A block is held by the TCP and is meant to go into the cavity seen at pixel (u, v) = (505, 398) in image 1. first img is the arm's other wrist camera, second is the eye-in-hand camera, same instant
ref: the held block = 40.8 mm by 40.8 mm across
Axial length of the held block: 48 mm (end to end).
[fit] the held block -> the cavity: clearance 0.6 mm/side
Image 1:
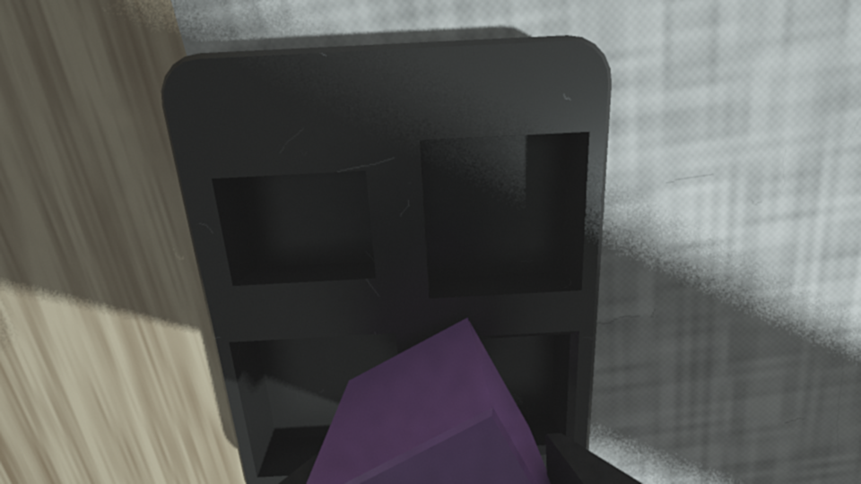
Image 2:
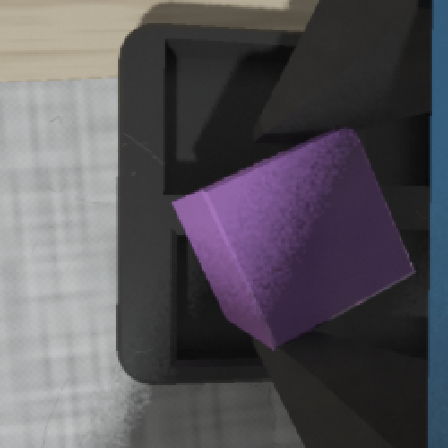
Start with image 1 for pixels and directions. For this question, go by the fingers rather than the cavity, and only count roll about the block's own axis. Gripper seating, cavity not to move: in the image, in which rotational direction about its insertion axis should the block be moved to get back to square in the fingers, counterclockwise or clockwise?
Clockwise
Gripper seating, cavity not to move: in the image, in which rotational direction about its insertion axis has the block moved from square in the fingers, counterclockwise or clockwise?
Counterclockwise
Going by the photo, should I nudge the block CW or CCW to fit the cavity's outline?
Nudge it 26° CW.
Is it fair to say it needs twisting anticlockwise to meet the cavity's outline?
No
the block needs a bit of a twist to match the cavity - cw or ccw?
cw
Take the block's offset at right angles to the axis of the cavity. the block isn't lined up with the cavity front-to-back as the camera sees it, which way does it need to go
back, away from the camera
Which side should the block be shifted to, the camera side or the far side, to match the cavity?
The far side, 6.4 mm.
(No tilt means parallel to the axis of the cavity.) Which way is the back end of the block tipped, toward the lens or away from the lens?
Toward the lens
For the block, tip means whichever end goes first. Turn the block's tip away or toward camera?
toward
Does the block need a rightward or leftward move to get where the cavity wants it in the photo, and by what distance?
Rightward, 20.7 mm
